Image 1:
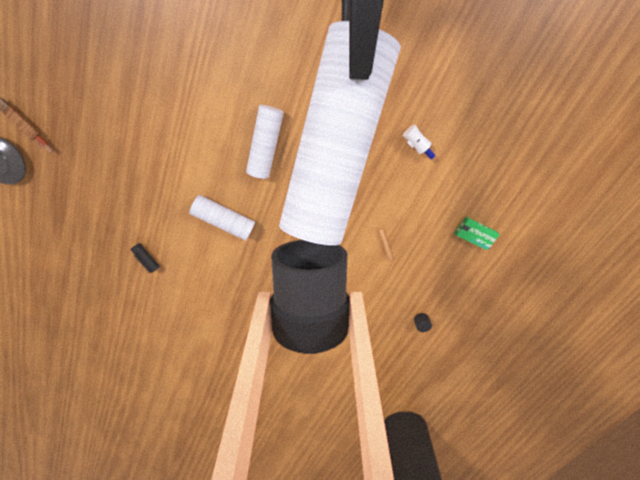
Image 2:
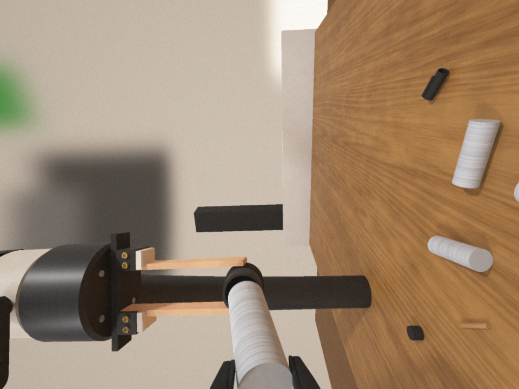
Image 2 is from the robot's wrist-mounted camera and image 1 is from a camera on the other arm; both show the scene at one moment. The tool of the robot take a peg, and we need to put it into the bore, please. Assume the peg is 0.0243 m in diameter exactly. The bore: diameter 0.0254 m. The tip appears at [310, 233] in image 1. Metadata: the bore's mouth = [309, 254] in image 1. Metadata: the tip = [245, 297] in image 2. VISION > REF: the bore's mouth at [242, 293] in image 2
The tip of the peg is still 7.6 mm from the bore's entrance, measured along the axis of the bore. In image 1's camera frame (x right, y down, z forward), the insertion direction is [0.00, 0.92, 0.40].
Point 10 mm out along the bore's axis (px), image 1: [309, 229]
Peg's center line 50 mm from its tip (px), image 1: [348, 96]
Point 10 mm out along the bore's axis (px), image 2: [242, 297]
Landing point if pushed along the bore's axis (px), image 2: [246, 293]
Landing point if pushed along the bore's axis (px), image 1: [310, 251]
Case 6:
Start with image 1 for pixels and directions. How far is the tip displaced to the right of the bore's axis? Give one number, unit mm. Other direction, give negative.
+1
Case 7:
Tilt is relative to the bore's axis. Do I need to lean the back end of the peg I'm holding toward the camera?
Yes.
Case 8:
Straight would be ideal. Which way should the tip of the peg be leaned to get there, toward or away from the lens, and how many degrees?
Away from the lens, 8.0°
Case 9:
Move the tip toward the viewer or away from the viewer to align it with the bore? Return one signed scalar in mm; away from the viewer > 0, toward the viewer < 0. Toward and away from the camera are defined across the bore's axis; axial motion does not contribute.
-2
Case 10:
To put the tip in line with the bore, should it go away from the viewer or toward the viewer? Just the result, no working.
Toward
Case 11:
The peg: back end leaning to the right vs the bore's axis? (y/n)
Yes
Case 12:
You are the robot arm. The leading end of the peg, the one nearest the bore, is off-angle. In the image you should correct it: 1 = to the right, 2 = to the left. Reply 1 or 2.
1
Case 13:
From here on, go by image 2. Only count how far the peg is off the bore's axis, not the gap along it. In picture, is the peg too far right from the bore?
Yes
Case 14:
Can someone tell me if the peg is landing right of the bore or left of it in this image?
It's landing right of it.
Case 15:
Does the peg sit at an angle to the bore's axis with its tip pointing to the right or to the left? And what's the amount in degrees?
Left, 10.7 deg
